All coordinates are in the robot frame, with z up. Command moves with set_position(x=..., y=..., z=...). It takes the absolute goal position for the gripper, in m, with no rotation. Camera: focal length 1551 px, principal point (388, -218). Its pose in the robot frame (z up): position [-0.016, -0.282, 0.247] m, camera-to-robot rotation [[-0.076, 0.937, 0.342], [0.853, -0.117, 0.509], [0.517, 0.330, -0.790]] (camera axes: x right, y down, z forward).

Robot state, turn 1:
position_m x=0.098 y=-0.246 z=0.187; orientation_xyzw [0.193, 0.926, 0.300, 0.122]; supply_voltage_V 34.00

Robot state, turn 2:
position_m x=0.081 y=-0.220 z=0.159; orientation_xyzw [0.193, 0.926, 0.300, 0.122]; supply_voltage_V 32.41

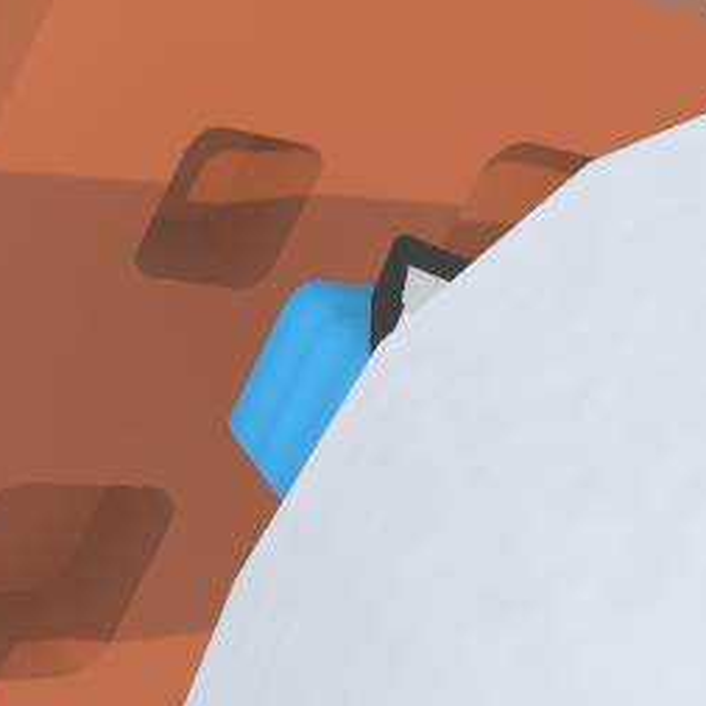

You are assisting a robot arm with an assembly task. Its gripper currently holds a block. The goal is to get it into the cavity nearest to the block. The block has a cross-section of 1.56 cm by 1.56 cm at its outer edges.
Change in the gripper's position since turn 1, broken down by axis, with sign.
x=-0.017 y=0.026 z=-0.028
